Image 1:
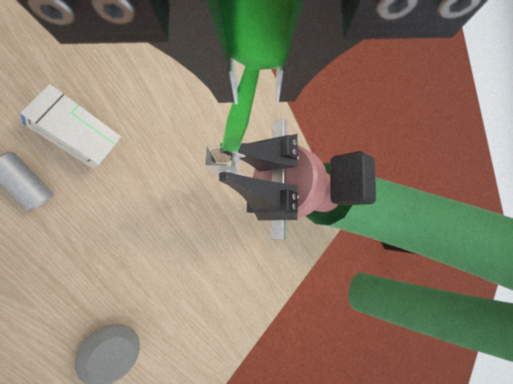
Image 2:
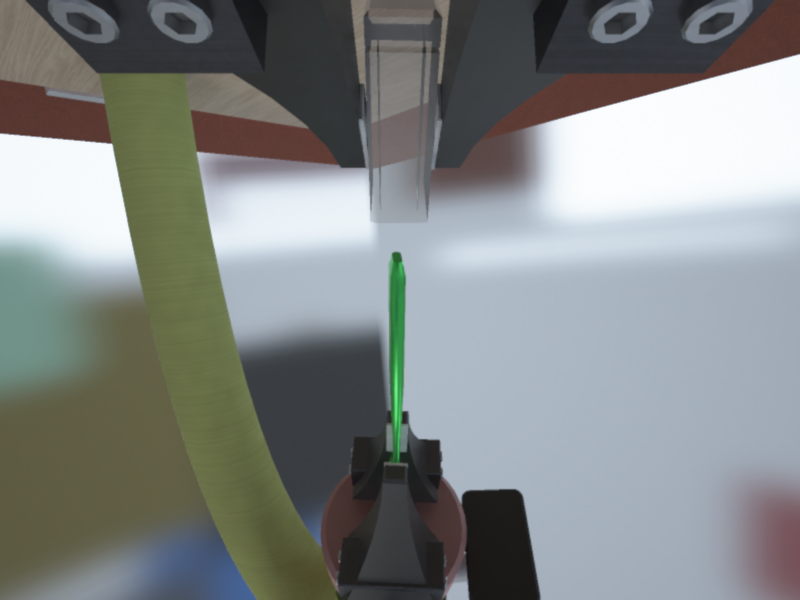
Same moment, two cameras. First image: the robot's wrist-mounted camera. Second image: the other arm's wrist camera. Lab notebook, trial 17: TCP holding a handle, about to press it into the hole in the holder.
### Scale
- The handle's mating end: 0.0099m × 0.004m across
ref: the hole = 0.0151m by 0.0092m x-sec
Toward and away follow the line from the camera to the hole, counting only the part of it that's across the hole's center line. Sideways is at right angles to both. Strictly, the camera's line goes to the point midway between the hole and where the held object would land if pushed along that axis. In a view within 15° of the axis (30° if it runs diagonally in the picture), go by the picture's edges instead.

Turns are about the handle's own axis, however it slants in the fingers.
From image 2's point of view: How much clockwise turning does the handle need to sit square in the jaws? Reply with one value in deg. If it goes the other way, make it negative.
8
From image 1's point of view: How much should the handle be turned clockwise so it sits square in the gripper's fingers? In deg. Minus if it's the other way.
-8
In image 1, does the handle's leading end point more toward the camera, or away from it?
away
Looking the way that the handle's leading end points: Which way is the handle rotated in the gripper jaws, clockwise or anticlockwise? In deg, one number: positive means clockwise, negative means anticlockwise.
8
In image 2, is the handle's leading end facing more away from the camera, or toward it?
toward
